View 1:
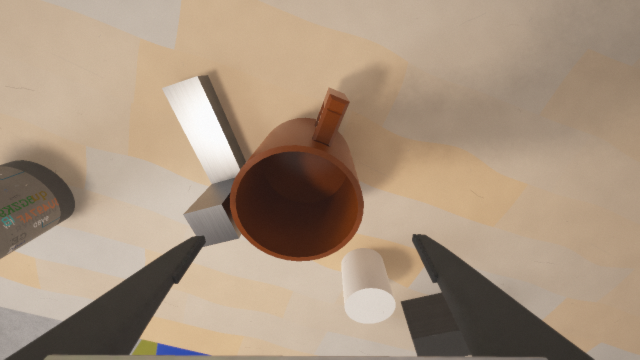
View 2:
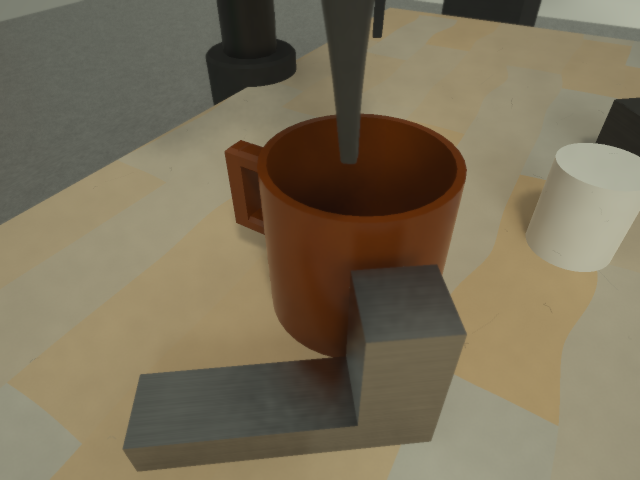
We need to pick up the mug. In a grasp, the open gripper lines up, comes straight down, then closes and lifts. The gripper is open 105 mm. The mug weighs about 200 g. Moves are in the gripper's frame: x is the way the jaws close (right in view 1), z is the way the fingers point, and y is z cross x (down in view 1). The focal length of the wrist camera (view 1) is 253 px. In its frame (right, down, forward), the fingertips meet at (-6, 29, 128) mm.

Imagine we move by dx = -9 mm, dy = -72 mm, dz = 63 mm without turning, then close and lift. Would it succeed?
No

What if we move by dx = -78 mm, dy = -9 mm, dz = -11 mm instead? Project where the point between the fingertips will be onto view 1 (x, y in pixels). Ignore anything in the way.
(138, 237)

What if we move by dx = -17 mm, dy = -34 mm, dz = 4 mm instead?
(267, 173)
